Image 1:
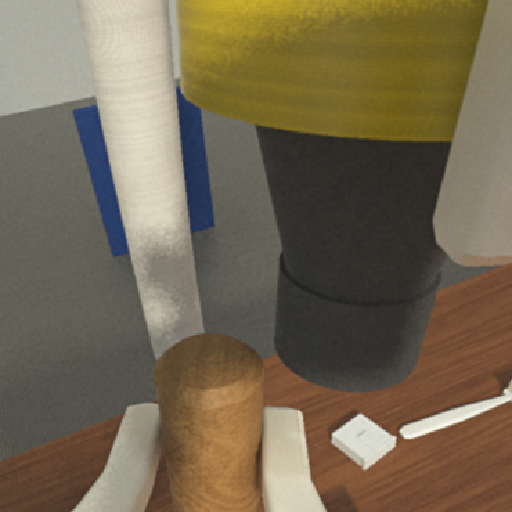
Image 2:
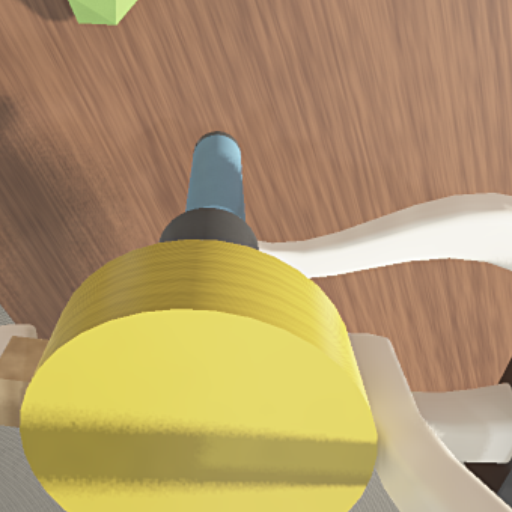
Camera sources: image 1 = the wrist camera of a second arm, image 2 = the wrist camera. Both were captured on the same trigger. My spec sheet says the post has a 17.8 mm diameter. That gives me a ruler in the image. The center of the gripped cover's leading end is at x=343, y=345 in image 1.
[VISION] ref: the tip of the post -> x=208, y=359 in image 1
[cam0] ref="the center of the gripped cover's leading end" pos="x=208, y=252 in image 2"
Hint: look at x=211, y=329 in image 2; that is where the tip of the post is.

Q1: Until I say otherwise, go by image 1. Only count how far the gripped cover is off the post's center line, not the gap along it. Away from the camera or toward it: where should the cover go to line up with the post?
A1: Toward it

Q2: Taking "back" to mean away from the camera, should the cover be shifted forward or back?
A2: forward
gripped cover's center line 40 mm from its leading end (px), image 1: x=392, y=58

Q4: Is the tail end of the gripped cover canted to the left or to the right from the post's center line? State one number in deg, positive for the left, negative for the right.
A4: -0.4
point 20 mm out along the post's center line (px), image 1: x=201, y=244
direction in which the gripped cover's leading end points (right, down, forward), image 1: [0.02, 0.79, 0.61]
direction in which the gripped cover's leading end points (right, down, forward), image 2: [0.09, -0.49, 0.87]
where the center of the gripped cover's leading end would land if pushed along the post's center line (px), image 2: x=208, y=251
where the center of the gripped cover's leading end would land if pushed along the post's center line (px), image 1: x=343, y=349
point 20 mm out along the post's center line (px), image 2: x=209, y=389
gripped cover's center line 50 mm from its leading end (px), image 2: x=195, y=429
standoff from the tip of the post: 0.7 mm

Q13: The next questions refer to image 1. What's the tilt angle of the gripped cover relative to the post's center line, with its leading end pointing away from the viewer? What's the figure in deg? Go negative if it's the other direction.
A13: -0.6

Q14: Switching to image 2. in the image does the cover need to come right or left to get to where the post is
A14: right
